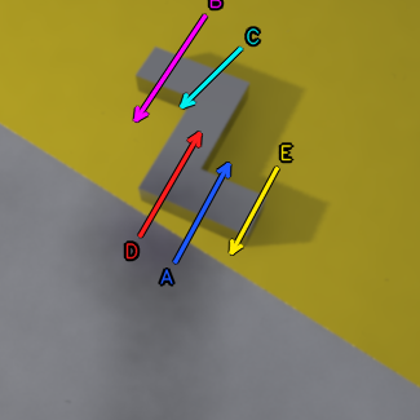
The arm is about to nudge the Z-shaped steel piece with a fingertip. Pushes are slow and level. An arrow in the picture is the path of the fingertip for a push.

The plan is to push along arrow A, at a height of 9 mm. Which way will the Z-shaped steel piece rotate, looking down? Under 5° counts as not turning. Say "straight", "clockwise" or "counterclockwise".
counterclockwise
